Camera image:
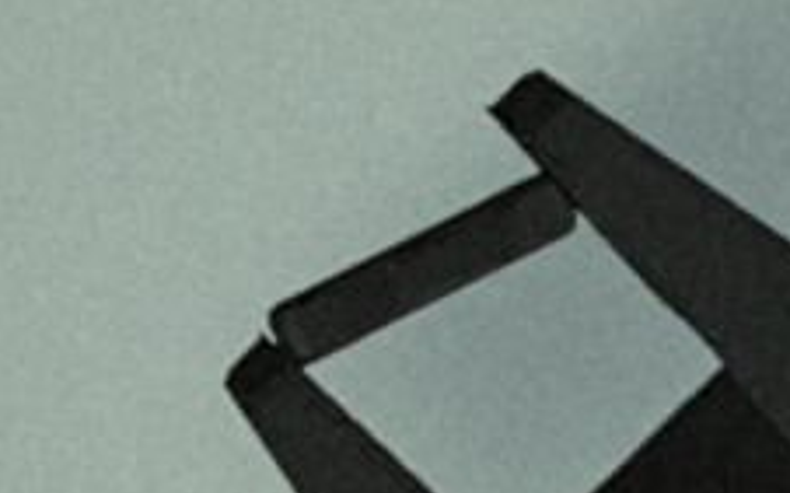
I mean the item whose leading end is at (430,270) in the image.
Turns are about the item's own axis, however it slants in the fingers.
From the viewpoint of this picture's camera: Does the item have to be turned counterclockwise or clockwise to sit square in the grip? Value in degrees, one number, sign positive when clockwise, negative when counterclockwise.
-18
